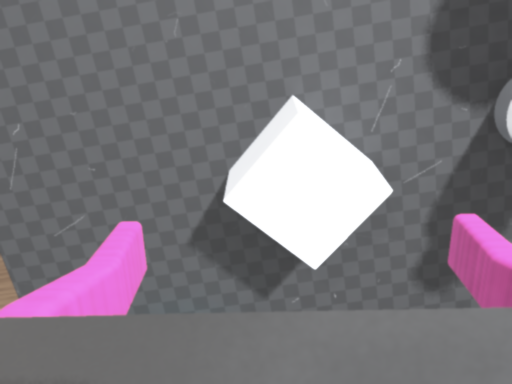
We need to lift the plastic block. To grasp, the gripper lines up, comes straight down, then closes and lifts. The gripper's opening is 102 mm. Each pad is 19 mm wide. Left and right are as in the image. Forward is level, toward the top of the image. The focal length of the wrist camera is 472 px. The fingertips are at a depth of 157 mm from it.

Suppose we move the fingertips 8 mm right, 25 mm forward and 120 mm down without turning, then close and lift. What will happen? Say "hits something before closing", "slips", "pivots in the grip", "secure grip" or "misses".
slips

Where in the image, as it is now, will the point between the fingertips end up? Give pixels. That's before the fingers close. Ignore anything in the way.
[296, 103]
